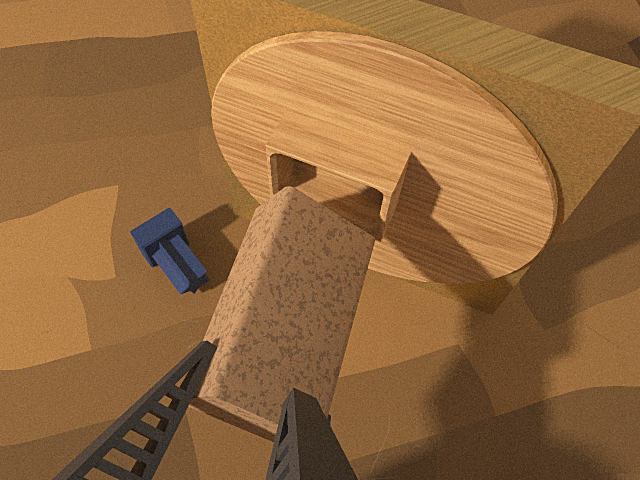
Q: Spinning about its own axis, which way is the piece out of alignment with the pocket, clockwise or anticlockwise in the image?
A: It's out clockwise.

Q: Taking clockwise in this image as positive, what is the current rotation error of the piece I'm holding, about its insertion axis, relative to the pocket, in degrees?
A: +32°

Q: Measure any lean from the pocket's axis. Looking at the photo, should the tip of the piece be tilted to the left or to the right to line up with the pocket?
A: To the right.

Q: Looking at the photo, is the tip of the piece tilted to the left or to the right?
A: To the left.

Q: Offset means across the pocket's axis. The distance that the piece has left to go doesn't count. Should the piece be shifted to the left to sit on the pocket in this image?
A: Yes

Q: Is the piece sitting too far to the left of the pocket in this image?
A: No

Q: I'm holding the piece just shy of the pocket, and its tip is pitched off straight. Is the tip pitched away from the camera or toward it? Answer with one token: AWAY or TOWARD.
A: AWAY

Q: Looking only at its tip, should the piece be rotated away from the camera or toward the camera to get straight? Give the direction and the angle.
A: Toward the camera, 3°
